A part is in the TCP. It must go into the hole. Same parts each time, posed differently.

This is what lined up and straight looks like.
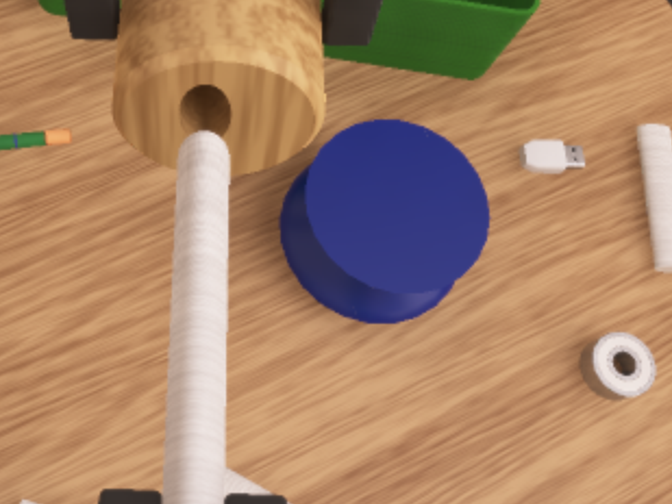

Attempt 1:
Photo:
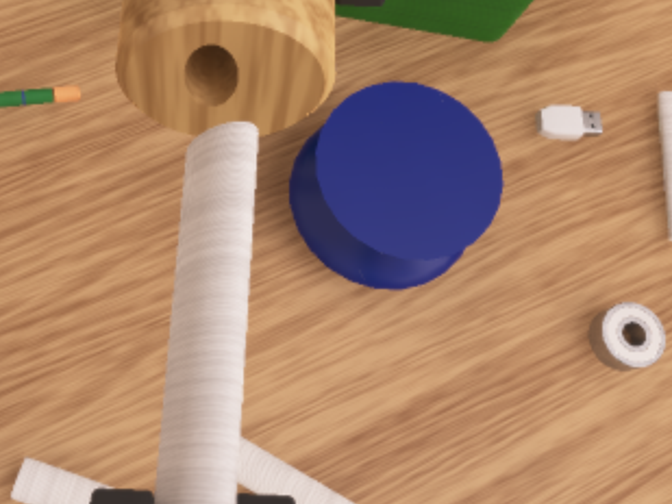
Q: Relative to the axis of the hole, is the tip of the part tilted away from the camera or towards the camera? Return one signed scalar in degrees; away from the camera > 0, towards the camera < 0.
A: -3
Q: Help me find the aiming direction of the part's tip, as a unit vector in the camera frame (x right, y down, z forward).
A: [0.09, -0.93, 0.35]

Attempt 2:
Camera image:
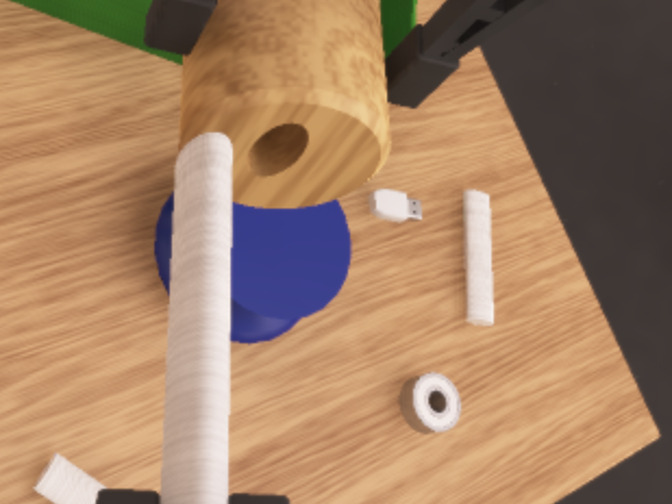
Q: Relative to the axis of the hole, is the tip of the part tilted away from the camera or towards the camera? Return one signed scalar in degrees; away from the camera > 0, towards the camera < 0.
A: 0
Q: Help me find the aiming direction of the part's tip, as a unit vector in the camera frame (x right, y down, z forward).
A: [0.04, -0.89, 0.45]

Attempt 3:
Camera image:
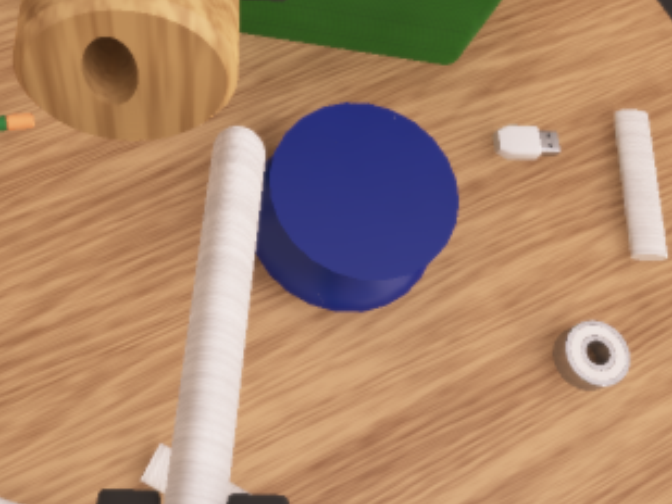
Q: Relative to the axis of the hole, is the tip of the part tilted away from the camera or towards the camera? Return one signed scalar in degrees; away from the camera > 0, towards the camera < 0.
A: -3
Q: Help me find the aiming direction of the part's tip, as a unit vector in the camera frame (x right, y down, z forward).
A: [0.14, -0.91, 0.40]

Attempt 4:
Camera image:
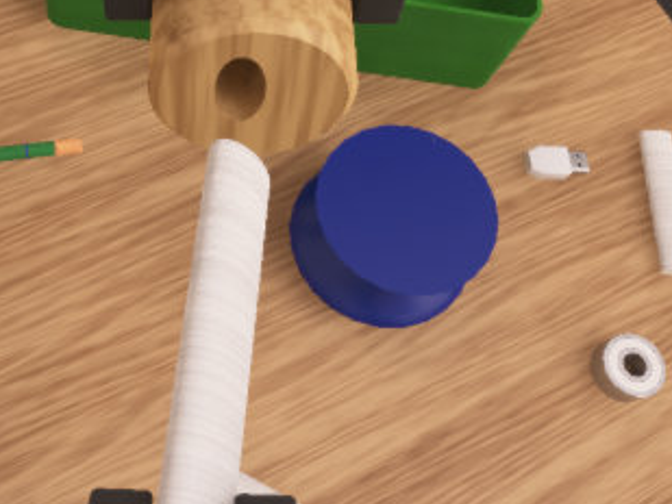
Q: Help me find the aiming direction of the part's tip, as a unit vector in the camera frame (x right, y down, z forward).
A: [0.14, -0.87, 0.47]

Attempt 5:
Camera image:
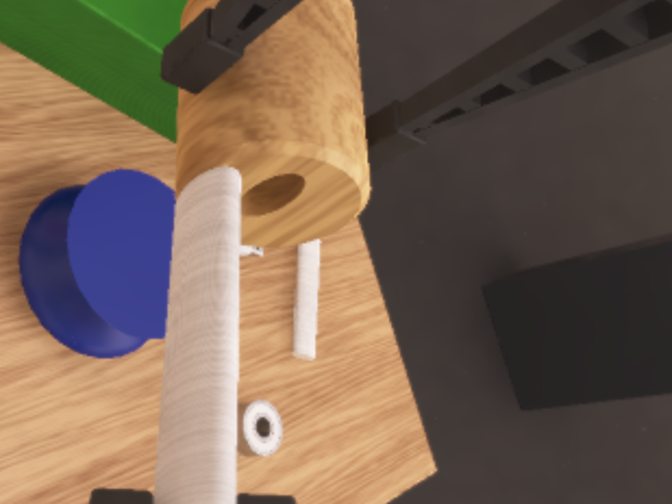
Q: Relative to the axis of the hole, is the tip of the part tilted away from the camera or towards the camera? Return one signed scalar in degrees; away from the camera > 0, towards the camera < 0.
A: 9
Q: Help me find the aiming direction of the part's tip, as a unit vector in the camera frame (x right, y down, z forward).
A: [0.06, -0.80, 0.60]

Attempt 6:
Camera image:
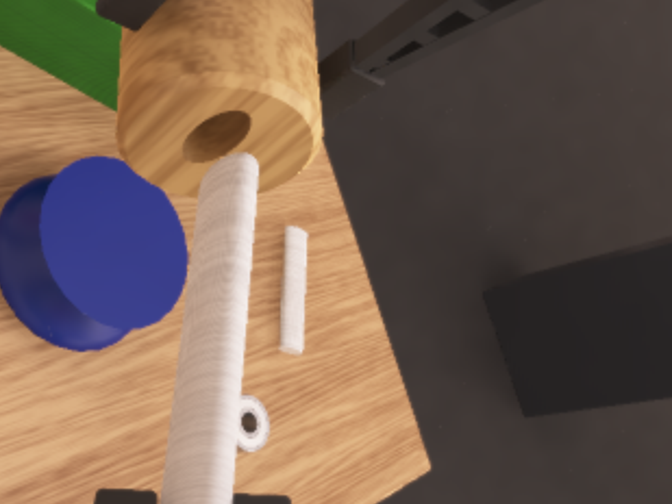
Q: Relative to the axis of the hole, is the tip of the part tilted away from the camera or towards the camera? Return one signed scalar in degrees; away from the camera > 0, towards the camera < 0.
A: 4
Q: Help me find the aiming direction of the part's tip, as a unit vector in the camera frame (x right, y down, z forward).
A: [0.11, -0.84, 0.53]

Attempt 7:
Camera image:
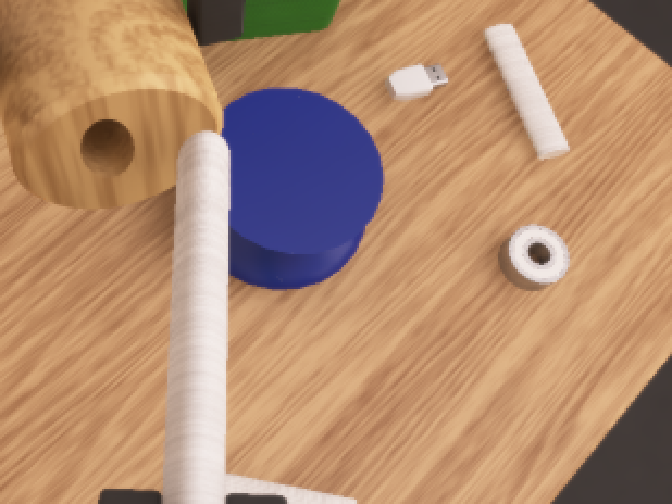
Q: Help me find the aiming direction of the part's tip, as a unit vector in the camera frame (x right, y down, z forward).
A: [0.04, -0.89, 0.45]
